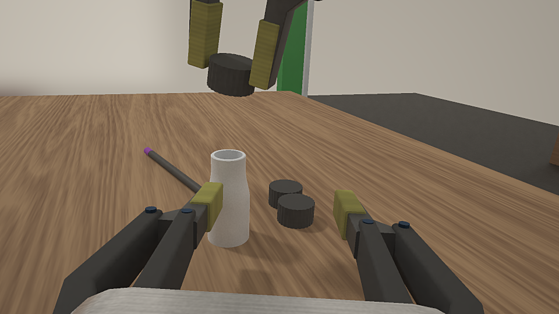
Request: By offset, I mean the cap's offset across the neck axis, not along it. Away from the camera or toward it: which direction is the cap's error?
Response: Toward the camera.
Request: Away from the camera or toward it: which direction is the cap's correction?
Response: Away from the camera.
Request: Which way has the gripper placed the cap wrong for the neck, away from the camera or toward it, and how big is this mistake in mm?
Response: Toward the camera, 3 mm.
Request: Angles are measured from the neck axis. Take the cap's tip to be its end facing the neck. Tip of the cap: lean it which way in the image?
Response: Right
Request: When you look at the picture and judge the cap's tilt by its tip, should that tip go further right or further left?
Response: The tip should go further right.
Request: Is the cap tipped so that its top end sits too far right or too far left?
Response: right
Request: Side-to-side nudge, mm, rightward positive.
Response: -1 mm
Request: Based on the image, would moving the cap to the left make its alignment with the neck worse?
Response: No
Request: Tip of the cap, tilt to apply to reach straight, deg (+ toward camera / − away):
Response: 13.2°
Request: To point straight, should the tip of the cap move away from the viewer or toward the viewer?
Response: toward
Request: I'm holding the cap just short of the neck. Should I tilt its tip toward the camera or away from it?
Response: Toward the camera.
